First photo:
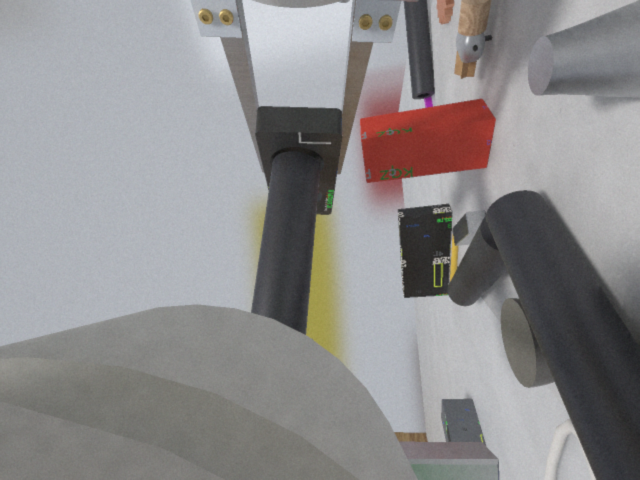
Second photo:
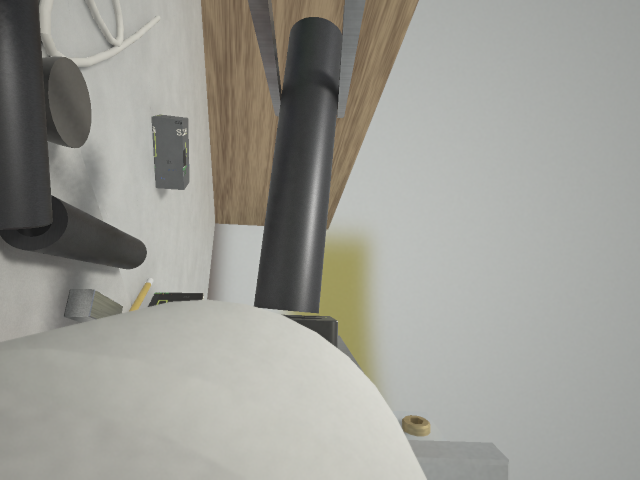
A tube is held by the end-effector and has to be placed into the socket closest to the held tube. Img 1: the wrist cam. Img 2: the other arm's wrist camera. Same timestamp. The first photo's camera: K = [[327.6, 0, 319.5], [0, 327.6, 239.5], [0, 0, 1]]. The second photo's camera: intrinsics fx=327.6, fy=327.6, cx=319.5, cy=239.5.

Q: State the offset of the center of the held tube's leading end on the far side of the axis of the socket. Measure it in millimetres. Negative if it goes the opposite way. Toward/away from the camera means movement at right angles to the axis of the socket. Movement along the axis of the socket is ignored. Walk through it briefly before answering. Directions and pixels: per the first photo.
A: The first photo: leading end at [296, 165], socket at [297, 163]
The second photo: leading end at [286, 310], socket at [286, 317]
Let g be the gap along the axis, d the offset away from the first photo's camera, and s the offset to the right in the first photo
s ≈ -0.2 mm
In the first photo it looks 1.3 mm out along the axis: 0.83 g + 0.55 d = 1.3
In the second photo it looks 2.9 mm out along the axis: 1.0 g + 0.02 d = 2.9
Solving: g = 2.9 mm, d = -2.1 mm
So: -2.1
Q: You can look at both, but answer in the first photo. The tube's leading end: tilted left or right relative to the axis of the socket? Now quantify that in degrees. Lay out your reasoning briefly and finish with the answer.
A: Leading end at [296, 165]
50 mm back along its center line: [287, 248]
If it were straight, that would be at [293, 248]
The difference has a component of 6.1 px left
At about 1.93 px/mm, that's 6.1 / 1.93 = 3.2 mm
Its rear end leans asin(3.2 / 50) = 4° that way, so its leading end points right
So: Right, 4 degrees
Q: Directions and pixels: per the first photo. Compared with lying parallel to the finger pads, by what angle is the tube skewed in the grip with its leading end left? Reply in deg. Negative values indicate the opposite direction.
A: -4
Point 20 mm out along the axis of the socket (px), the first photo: [295, 194]
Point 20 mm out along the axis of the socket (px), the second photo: [288, 270]
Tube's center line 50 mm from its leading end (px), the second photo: [298, 197]
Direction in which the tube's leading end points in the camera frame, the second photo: [-0.09, 0.97, -0.21]
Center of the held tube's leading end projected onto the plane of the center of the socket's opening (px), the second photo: [286, 317]
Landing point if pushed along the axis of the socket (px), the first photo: [296, 161]
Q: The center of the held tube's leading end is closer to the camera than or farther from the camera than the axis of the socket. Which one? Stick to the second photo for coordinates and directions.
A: Closer
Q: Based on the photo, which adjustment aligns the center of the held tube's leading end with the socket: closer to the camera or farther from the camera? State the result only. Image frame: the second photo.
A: Farther
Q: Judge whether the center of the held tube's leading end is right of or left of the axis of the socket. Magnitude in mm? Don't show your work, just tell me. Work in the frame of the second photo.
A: Left, 0.1 mm
